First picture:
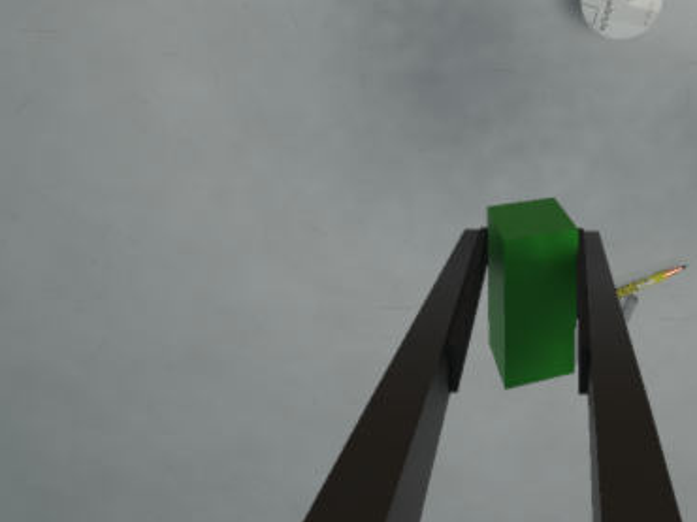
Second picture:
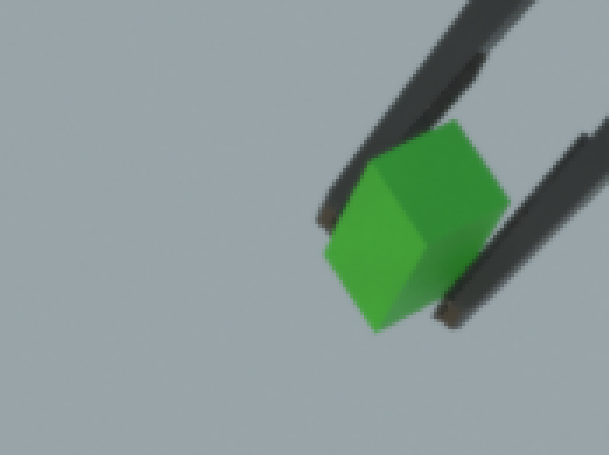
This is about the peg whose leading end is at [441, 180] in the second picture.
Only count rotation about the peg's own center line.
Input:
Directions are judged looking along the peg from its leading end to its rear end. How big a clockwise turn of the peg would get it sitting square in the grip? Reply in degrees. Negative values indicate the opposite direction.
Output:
-20

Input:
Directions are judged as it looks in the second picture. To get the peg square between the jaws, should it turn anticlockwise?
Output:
yes

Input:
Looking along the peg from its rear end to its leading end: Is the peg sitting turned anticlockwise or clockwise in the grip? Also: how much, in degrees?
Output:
20° anticlockwise

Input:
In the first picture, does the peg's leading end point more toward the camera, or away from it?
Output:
away
